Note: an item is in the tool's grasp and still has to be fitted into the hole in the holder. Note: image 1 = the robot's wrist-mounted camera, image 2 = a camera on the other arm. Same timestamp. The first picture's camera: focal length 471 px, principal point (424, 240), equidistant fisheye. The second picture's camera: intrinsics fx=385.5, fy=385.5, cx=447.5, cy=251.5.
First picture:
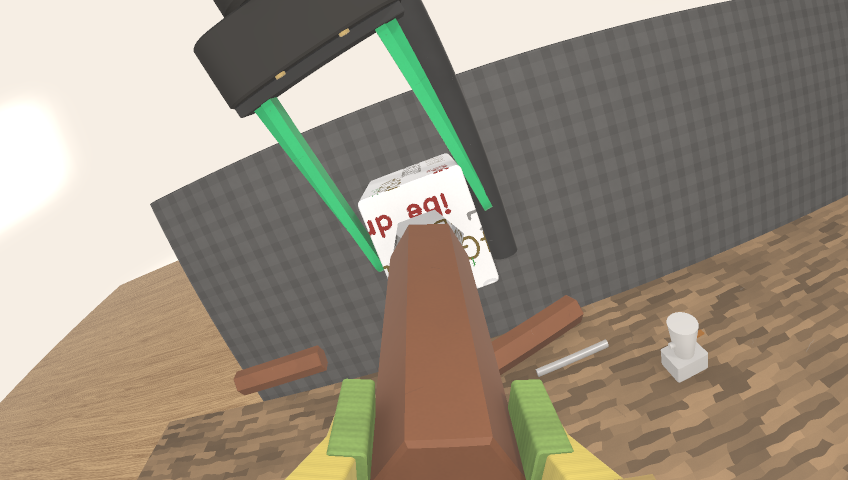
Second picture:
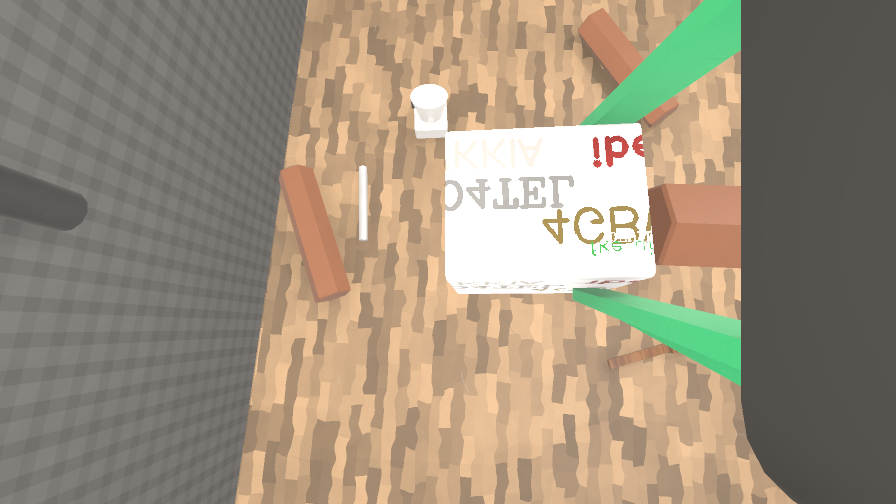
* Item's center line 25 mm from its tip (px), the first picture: (430, 278)
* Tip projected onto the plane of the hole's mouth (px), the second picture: (615, 226)
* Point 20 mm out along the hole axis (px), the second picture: (667, 225)
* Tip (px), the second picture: (648, 225)
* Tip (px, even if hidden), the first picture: (429, 254)
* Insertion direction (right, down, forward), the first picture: [-0.03, -0.27, 0.96]
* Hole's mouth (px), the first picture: (427, 246)
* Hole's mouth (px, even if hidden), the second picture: (615, 226)
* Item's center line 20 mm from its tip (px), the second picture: (698, 227)
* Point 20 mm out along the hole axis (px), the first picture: (429, 259)
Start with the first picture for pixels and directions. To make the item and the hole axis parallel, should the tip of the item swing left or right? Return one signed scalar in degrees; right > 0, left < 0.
-1
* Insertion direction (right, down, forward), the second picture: [-1.00, 0.02, 0.09]
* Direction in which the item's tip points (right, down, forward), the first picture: [-0.02, -0.36, 0.93]
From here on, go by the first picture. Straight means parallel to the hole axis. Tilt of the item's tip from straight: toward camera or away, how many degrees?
Toward, 5°
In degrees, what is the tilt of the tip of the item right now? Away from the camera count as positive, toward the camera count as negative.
-5°
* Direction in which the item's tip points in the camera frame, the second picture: [-1.00, -0.04, 0.01]
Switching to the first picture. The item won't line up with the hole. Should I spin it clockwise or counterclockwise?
Spin it 19° counterclockwise.
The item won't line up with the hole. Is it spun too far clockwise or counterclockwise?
It's spun 19° too far clockwise.
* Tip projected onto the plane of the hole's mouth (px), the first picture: (427, 247)
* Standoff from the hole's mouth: 0.0129 m
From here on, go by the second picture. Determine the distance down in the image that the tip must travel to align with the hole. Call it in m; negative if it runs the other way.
-0.0001
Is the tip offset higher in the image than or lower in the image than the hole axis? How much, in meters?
Lower, 0.0001 m
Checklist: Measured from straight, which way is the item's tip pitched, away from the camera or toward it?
The tip is pitched 4° toward the camera.
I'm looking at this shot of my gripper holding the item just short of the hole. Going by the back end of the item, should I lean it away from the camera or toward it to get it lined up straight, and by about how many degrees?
Toward the camera, 4°
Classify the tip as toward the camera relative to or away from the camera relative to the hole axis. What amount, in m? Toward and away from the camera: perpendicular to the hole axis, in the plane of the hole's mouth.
Away, 0.0002 m
